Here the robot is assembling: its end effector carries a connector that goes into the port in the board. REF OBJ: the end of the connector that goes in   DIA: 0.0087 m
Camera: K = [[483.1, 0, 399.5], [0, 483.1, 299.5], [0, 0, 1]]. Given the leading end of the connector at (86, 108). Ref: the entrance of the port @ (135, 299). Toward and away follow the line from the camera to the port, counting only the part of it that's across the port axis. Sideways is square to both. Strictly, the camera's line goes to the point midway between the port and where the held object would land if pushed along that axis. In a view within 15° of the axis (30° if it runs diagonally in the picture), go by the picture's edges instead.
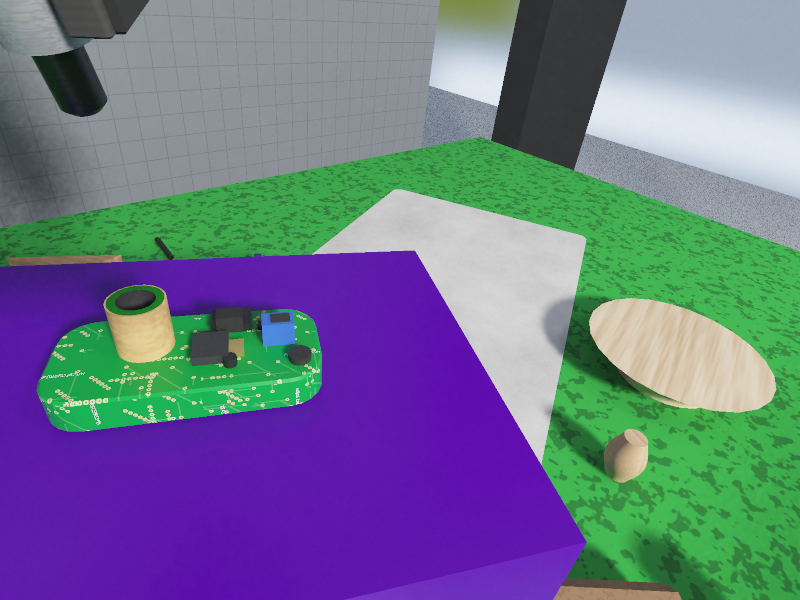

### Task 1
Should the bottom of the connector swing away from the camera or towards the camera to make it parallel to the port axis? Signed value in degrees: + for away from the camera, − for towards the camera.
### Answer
-14
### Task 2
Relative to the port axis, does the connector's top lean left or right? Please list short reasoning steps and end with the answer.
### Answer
Bottom at (86, 108)
10 mm back along its center line: (61, 57)
If it were straight, that would be at (72, 52)
The difference has a component of 12.5 px left
At about 6.36 px/mm, that's 12.5 / 6.36 = 2.0 mm
Its top leans asin(2.0 / 10) = 12° that way, so its bottom points right
=> Left
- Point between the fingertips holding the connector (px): (40, 12)
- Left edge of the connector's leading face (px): (69, 111)
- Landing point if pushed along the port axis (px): (134, 301)
